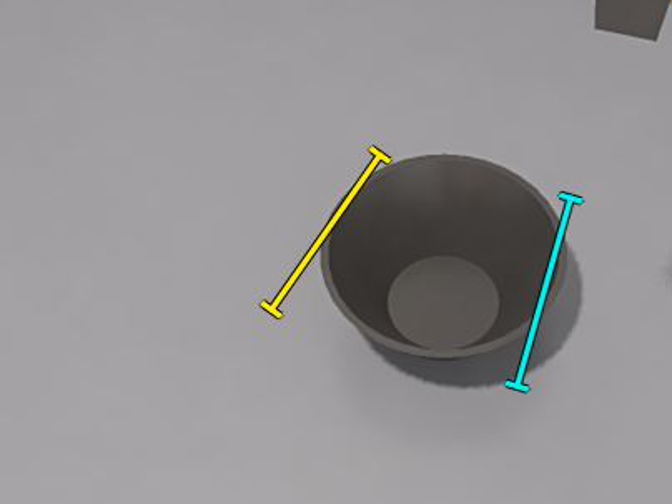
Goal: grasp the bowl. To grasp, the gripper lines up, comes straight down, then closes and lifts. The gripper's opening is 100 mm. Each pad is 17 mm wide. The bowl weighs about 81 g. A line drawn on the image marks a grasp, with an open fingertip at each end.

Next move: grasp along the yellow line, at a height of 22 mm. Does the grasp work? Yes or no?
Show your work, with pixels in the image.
Open fingertips: [271, 309] and [379, 155]
Way in: clear.
The fingers overlap it by 25 mm from their tips.
They only catch its edge, so the first finger pushes it aside.
Answer: No
